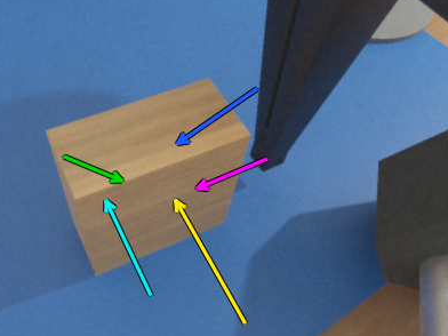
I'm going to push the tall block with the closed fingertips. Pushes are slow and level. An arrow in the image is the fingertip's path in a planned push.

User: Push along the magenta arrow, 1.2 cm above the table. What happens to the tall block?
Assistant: It slides along with almost no turn.
